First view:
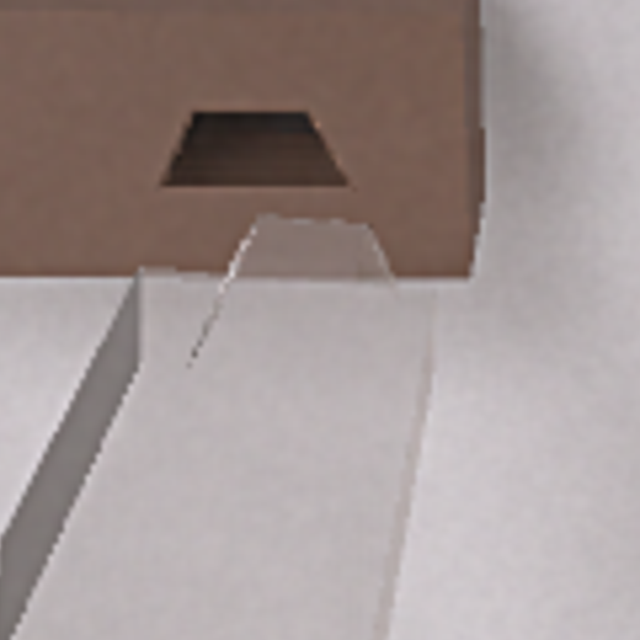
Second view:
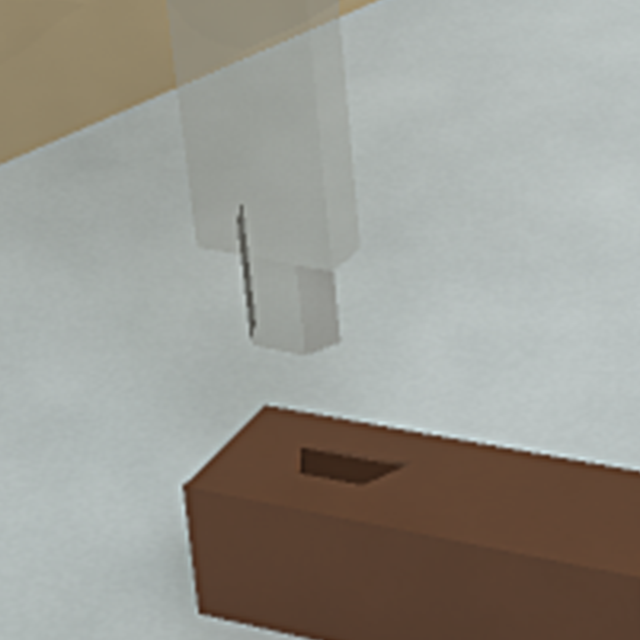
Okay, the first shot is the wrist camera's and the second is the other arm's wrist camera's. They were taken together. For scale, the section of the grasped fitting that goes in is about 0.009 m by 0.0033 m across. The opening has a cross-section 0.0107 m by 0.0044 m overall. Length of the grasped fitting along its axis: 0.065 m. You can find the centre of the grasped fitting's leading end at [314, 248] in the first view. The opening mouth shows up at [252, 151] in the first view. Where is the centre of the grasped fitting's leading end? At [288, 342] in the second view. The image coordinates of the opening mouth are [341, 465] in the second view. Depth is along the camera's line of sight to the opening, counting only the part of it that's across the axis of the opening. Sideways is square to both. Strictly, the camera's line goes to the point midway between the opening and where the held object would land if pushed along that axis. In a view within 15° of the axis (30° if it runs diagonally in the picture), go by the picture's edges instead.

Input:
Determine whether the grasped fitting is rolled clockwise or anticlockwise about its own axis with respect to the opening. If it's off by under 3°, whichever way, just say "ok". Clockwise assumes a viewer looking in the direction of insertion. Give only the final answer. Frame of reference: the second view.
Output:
clockwise

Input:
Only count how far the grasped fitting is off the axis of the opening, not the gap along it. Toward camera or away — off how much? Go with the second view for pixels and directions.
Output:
3.4 mm away from the camera.

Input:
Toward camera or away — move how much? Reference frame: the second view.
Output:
3.4 mm toward the camera.

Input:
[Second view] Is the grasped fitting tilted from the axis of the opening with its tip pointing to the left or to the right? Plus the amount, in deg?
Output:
right, 1°
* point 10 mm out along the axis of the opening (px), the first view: [220, 218]
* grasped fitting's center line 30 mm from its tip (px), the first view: [213, 551]
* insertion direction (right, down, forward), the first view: [0.02, -0.49, 0.87]
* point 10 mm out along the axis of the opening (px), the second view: [333, 368]
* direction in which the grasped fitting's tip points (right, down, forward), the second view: [0.10, 0.89, 0.44]
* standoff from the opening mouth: 0.0112 m
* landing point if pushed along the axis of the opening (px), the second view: [298, 450]
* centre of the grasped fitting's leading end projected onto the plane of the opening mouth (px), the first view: [341, 171]

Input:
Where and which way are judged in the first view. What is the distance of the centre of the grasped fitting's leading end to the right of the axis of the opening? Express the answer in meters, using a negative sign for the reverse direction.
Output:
0.0050
